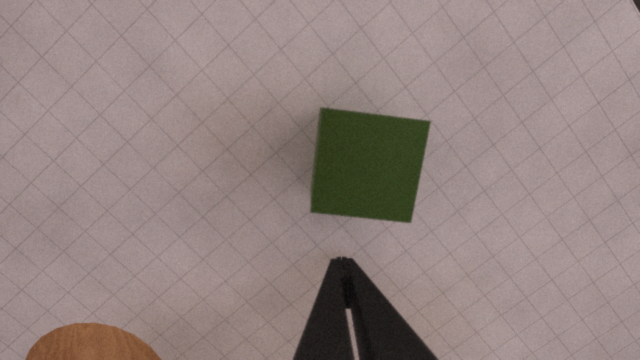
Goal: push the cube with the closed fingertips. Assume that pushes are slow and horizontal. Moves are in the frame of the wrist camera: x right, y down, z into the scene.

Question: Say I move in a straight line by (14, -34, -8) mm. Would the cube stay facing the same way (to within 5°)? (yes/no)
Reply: no

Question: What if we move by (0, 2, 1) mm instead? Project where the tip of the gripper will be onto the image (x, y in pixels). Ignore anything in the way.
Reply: (341, 277)
